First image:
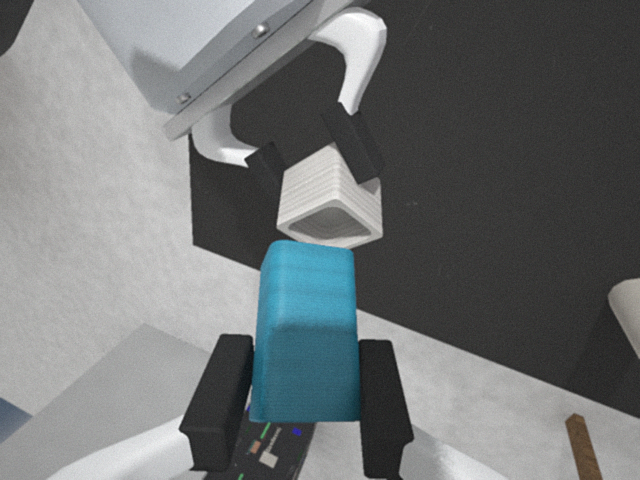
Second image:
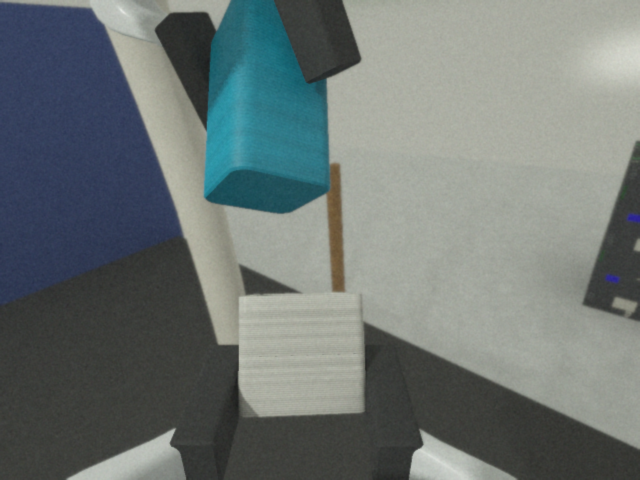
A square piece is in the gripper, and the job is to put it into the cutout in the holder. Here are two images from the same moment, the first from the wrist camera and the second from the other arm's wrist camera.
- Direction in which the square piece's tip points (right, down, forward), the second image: [0.02, 0.98, -0.21]
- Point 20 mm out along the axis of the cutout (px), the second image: [300, 215]
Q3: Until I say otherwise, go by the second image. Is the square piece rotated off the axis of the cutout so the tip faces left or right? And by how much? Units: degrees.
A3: 0°
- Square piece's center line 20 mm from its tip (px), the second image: [266, 108]
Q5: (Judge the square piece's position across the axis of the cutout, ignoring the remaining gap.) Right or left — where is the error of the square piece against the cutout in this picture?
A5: Left
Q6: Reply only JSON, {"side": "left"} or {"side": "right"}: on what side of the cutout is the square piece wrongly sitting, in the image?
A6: {"side": "left"}
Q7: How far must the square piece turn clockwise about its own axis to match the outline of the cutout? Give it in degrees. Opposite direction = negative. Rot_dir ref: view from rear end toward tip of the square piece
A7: 32
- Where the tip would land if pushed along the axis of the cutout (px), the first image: [310, 198]
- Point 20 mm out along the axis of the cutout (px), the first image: [327, 286]
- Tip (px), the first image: [305, 260]
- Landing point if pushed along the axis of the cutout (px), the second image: [266, 296]
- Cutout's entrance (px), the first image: [329, 231]
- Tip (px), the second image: [265, 195]
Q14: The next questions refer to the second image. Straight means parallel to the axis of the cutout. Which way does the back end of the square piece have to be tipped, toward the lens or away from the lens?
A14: Toward the lens
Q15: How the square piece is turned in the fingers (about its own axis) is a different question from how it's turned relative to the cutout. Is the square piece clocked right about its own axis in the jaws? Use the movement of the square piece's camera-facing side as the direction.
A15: No
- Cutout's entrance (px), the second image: [301, 294]
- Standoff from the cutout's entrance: 20.6 mm
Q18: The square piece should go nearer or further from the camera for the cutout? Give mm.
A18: Further, 17.1 mm.
